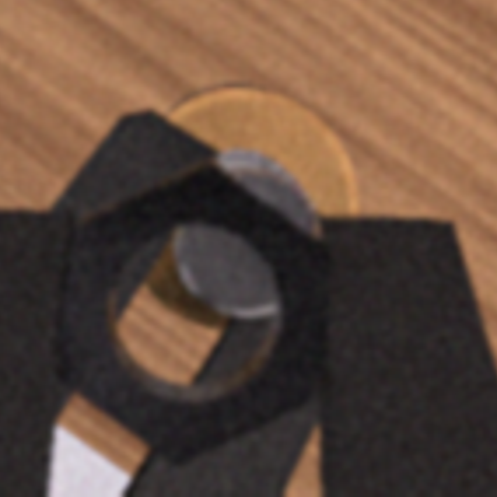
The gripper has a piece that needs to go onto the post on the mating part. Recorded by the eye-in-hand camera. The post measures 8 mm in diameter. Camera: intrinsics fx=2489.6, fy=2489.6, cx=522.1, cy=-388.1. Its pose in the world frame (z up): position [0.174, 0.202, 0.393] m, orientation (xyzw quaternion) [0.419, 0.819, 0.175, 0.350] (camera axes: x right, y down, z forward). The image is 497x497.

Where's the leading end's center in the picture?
[195, 301]

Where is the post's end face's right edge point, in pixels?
[320, 241]

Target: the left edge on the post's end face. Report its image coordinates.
[176, 242]

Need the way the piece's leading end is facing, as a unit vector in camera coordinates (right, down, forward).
[-0.12, 0.18, 0.98]

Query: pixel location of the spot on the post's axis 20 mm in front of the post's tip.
[256, 270]

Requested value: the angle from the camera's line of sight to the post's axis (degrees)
3.8

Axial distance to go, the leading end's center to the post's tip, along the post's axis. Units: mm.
Hard to tell from nearly end-on: about 0 to 5 mm. A side view would settle it.

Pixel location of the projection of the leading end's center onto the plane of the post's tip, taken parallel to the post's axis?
[195, 297]

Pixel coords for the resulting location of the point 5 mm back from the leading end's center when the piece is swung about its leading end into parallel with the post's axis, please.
[194, 309]

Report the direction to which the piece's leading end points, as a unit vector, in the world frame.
[0.86, 0.00, -0.52]

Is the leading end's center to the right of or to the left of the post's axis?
Left

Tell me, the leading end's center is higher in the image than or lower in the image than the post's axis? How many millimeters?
3 mm lower

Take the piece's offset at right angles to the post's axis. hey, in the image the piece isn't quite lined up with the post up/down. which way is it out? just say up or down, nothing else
down

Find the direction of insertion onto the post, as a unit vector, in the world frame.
[0.86, 0.00, -0.52]

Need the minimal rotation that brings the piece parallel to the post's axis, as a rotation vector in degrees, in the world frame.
[0, 0, 0]
